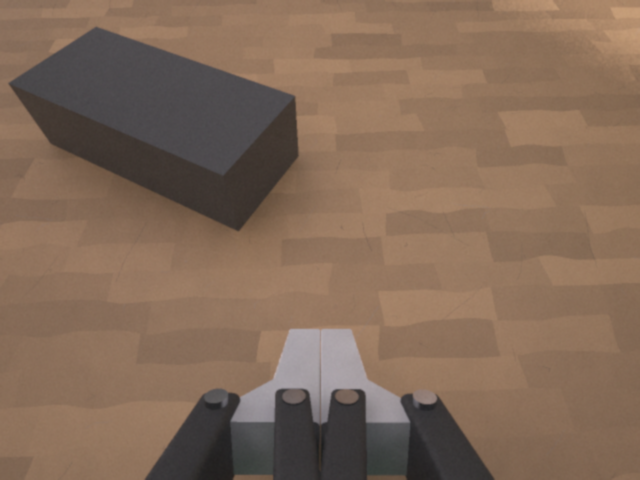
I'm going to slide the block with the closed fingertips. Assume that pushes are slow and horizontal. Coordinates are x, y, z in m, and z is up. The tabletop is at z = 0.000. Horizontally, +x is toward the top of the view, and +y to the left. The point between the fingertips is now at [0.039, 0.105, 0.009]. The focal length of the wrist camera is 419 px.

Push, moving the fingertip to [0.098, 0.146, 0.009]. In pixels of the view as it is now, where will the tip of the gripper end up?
[206, 187]

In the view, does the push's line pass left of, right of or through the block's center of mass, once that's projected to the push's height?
Through it

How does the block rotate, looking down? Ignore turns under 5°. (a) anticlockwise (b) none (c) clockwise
b

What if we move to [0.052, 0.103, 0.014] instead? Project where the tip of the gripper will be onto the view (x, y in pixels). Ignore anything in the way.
[328, 297]

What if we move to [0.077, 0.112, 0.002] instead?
[300, 247]

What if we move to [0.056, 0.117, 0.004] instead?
[282, 298]
